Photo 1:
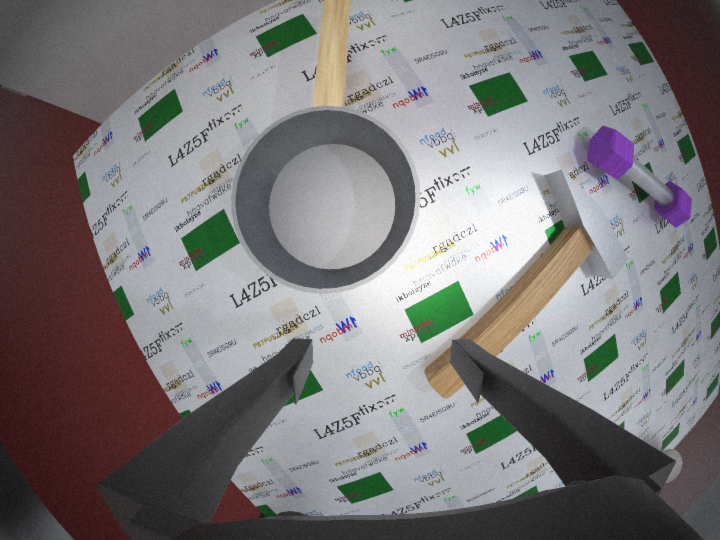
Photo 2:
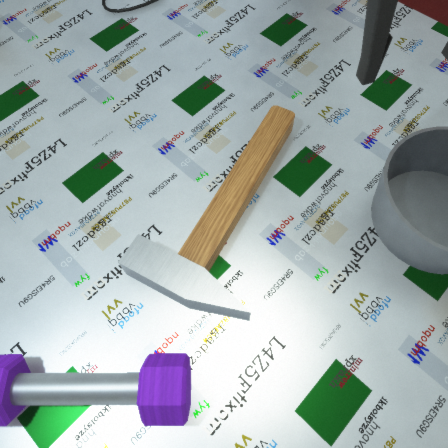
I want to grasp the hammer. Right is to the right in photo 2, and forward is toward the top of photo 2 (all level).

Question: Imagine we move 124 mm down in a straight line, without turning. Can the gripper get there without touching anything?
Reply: Yes
